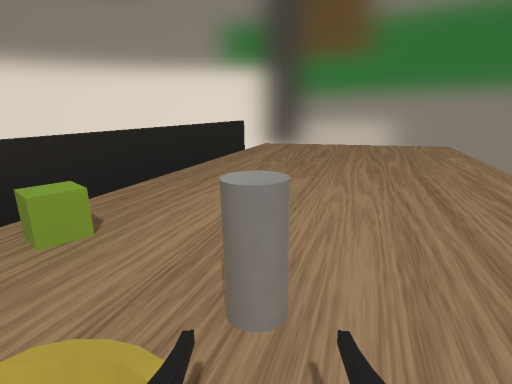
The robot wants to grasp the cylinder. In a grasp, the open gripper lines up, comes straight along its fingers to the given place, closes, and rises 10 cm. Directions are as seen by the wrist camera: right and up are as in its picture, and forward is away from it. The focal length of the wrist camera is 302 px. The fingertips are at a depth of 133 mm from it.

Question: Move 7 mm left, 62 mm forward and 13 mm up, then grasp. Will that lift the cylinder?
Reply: No

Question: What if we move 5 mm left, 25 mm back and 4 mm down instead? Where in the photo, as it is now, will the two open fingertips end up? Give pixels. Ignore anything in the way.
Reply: [166, 379] and [341, 380]
